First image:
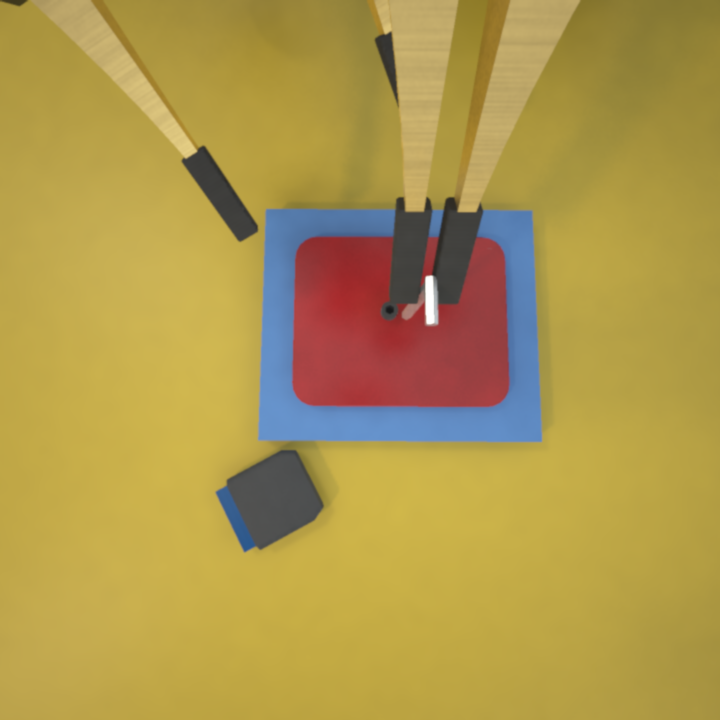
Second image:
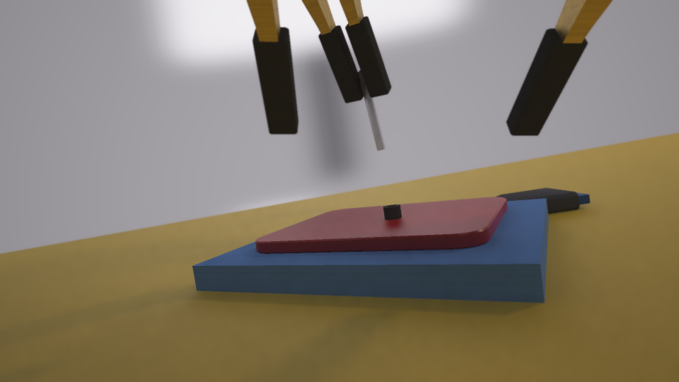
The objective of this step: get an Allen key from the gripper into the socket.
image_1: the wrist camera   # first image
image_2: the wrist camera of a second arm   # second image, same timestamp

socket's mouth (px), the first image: (389, 309)
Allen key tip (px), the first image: (406, 315)
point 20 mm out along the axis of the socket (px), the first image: (393, 298)
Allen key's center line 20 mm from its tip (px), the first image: (418, 300)
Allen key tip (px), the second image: (381, 149)
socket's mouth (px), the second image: (391, 205)
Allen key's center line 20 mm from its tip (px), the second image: (371, 108)
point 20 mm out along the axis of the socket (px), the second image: (385, 162)
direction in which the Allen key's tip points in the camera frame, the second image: [0.25, 0.97, 0.07]
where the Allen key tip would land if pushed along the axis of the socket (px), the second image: (388, 203)
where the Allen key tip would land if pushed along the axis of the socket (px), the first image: (399, 327)
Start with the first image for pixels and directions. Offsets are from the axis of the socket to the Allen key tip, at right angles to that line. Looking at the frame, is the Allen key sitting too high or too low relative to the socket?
Too low
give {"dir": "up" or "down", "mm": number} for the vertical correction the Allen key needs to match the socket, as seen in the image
{"dir": "up", "mm": 8.4}
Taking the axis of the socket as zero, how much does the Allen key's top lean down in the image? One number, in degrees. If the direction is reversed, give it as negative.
-3
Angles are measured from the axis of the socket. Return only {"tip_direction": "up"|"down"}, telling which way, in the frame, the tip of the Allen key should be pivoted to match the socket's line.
{"tip_direction": "up"}
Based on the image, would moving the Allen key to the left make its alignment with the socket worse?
No
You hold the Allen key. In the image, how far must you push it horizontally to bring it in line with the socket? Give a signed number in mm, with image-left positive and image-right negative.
+4.5 mm
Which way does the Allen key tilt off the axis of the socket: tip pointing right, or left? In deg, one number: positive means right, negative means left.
-5
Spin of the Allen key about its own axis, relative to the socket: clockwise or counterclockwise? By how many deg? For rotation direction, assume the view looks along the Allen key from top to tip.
Can't tell exactly from this view: probably between 24° clockwise and 4° counterclockwise. I'd look again from closer, or from another side.
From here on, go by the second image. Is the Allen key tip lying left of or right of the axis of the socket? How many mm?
1.1 mm left
